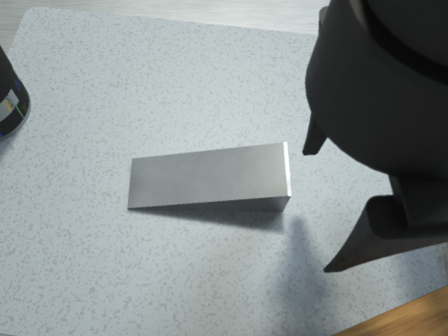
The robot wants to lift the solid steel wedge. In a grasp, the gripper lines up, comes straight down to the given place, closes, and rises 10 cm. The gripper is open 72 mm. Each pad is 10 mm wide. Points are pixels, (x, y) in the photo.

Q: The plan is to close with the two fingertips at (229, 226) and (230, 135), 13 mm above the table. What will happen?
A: It's held firmly, and lifts cleanly.
